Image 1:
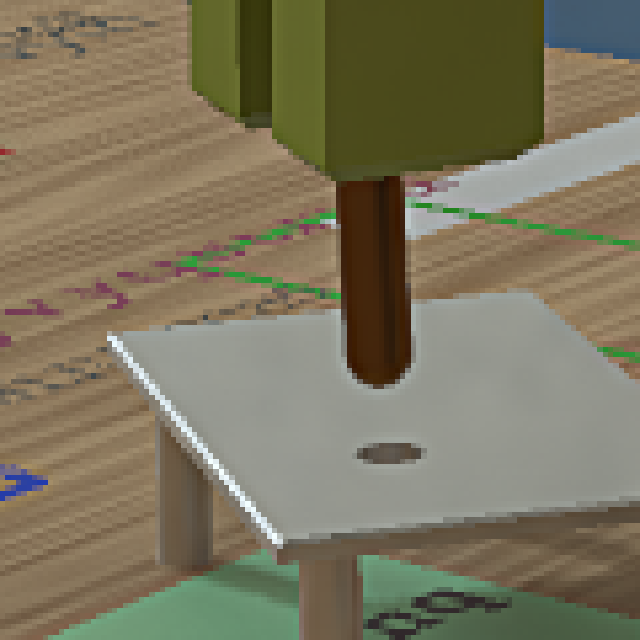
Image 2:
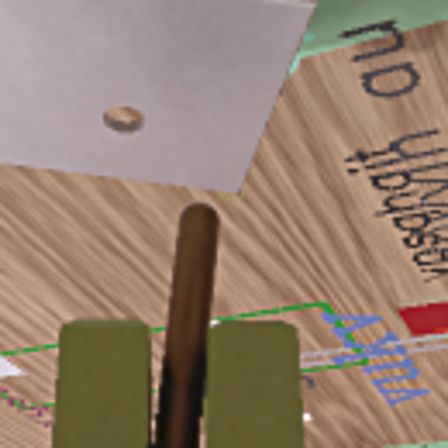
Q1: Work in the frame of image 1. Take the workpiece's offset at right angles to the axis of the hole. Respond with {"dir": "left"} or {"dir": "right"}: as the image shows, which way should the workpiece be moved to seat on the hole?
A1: {"dir": "right"}
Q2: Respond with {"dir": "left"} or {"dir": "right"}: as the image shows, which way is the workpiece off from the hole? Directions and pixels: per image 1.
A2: {"dir": "left"}
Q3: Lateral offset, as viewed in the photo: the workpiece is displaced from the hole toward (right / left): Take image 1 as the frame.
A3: Left
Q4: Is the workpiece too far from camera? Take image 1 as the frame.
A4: No
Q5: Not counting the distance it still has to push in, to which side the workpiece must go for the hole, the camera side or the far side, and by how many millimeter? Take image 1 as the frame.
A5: To the far side, 12 mm.
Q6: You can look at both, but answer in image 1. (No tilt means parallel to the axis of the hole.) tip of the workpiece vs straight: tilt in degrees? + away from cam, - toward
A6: -3°
